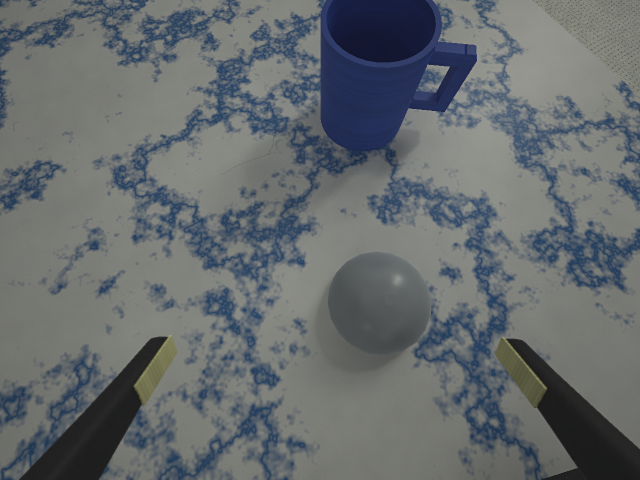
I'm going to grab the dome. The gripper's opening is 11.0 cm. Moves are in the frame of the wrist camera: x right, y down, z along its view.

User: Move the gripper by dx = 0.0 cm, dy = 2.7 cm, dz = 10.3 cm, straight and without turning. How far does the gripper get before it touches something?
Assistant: About 7.0 cm
